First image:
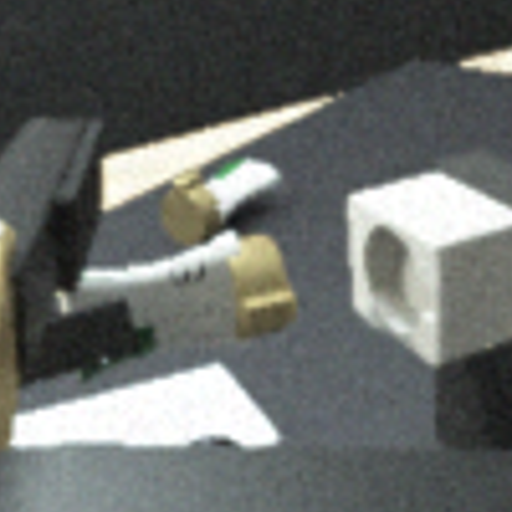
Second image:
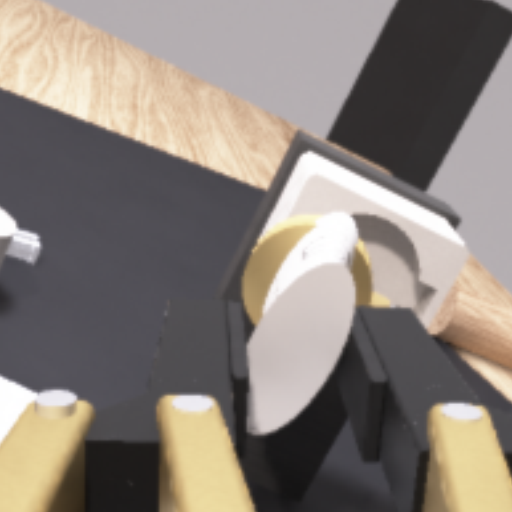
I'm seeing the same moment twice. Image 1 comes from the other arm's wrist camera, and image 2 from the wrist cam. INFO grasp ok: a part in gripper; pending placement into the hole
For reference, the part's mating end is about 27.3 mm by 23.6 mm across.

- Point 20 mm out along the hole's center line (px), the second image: (368, 301)
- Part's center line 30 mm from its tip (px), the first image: (153, 309)
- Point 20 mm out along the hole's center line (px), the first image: (318, 301)
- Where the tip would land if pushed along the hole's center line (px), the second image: (303, 243)

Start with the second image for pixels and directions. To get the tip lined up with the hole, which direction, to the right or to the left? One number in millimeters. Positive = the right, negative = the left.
9

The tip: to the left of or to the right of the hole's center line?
Left

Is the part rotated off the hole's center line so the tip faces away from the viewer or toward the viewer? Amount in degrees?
Away, 5°
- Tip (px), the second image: (310, 274)
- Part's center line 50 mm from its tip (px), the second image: (293, 350)
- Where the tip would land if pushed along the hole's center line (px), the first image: (362, 256)
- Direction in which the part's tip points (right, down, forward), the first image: [0.93, -0.19, 0.31]
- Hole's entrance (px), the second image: (358, 274)
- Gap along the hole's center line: 24 mm
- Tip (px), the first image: (274, 282)
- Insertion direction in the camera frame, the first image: [0.88, -0.22, 0.42]
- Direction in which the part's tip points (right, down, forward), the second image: [0.11, -0.30, 0.95]
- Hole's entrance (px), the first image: (392, 279)

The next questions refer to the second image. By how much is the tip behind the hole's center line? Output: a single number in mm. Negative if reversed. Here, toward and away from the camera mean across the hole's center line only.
-10

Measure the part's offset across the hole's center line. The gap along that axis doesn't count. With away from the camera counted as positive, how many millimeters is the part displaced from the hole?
-10 mm
